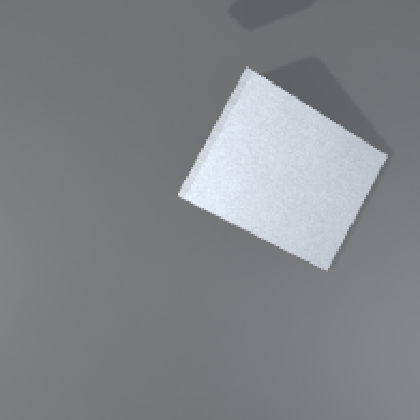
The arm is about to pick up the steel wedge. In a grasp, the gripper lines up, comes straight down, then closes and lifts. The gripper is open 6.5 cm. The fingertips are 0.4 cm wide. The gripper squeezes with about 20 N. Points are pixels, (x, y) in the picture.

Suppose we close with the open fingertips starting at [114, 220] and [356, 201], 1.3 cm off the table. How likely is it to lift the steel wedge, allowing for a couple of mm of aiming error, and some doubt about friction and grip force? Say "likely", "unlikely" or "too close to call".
unlikely
